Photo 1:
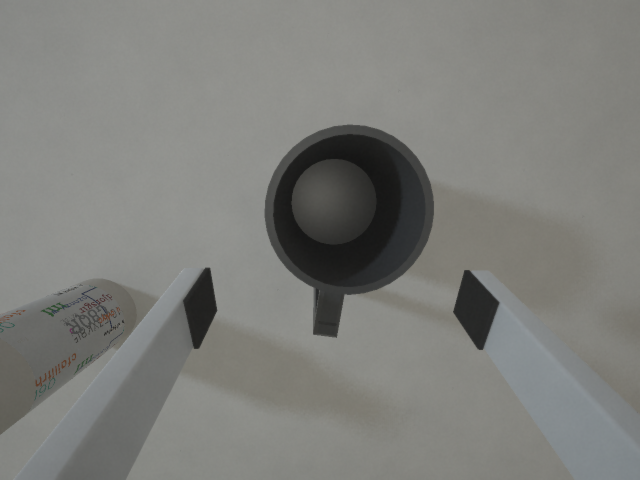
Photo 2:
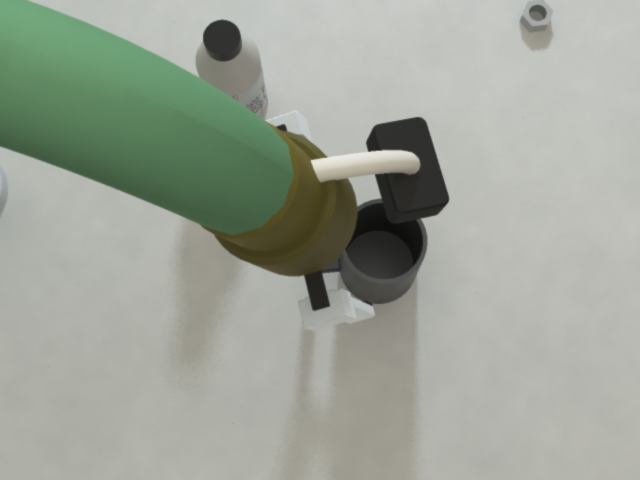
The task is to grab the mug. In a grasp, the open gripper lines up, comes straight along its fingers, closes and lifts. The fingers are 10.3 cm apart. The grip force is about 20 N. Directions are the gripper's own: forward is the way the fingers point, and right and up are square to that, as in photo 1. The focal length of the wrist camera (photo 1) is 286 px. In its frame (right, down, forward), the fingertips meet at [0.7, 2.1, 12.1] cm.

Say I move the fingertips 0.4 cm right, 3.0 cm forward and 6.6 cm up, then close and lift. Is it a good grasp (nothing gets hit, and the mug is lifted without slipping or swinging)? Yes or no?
No

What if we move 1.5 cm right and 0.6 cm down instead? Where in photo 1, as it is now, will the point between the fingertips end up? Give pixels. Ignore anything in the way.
[371, 301]

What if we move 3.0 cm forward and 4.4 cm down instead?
[330, 322]

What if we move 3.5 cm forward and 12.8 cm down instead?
[326, 408]

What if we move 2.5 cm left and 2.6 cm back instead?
[268, 335]

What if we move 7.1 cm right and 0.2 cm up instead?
[503, 288]

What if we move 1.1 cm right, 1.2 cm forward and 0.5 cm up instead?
[361, 266]

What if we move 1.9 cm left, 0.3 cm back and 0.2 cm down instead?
[292, 299]
